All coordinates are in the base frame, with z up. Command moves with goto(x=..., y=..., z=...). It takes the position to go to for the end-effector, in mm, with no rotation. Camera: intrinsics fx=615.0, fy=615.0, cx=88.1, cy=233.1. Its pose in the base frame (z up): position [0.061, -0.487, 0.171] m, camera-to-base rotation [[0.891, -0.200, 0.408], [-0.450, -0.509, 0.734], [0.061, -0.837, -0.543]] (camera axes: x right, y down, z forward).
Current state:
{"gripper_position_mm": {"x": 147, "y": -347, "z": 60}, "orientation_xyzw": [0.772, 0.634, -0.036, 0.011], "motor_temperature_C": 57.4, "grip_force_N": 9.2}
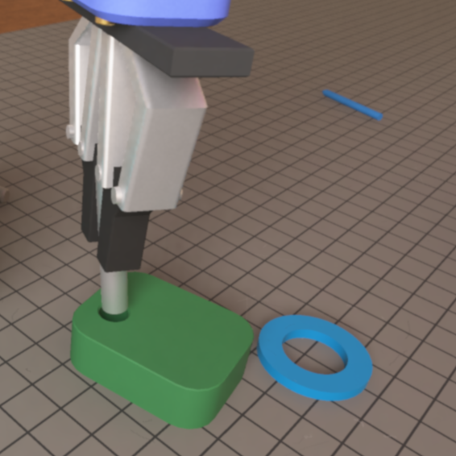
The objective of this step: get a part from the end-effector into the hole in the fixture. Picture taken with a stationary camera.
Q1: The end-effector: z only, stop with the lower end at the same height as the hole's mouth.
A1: goto(x=147, y=-347, z=58)
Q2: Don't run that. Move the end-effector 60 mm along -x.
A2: goto(x=87, y=-347, z=60)
